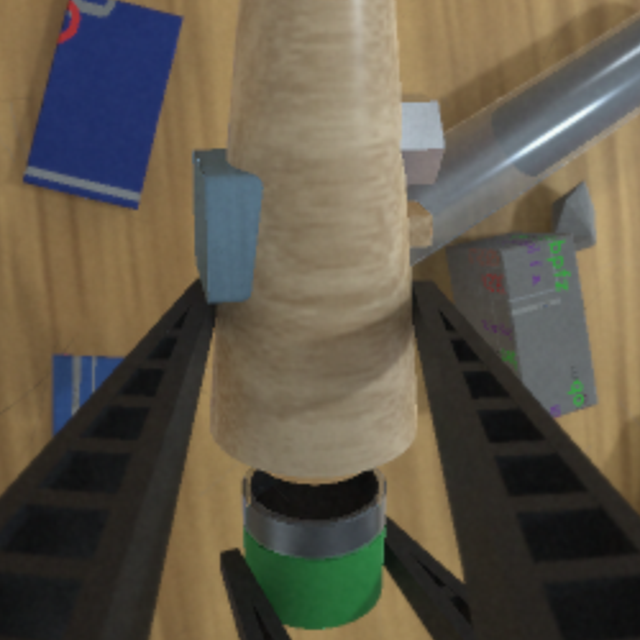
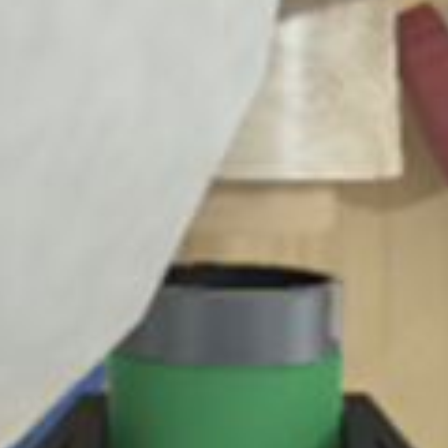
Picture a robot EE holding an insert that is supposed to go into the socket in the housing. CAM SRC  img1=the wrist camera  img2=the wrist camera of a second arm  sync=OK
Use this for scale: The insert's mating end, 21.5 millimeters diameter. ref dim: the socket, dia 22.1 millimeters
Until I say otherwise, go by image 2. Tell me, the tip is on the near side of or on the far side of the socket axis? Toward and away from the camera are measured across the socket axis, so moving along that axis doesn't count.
Far side
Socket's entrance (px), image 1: (314, 483)
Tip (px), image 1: (313, 452)
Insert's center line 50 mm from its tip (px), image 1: (315, 170)
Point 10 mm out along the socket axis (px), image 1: (314, 434)
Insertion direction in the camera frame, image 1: [-0.01, 0.98, 0.20]
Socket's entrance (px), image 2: (228, 275)
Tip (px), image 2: (235, 224)
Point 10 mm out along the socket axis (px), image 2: (231, 181)
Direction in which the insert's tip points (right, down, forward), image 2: [-0.03, 1.00, 0.07]
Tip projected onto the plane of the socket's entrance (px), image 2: (233, 273)
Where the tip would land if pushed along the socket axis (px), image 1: (313, 477)
